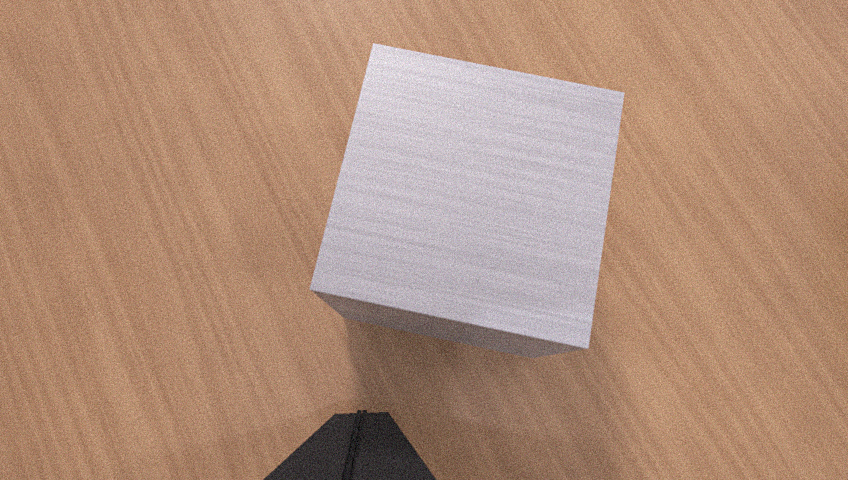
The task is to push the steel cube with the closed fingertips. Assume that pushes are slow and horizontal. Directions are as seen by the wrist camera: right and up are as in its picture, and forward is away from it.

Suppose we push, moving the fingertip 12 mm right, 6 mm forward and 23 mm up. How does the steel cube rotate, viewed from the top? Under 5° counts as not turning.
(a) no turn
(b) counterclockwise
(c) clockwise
a

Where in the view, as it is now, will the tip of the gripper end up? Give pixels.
(426, 303)

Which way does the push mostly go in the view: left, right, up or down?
up

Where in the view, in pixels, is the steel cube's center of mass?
(463, 221)

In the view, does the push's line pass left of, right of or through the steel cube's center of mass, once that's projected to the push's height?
Through it

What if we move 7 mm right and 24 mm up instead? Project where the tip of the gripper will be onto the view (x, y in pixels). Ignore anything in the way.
(400, 303)
